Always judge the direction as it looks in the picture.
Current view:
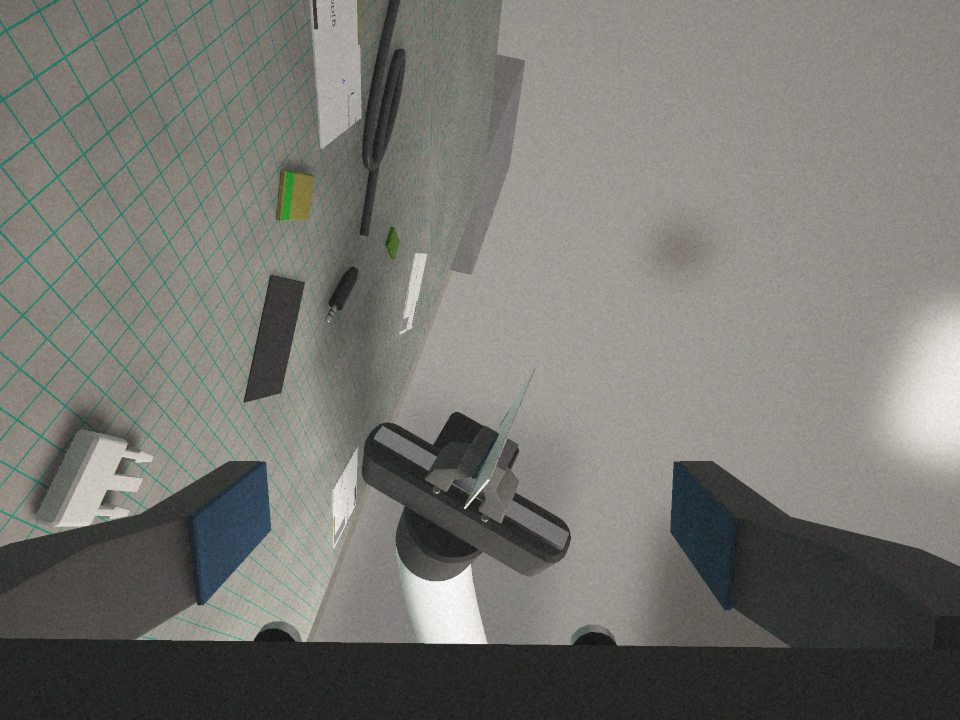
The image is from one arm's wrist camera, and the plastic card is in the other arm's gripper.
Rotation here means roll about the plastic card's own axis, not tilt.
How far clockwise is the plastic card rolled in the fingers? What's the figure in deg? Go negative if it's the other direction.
-4.8
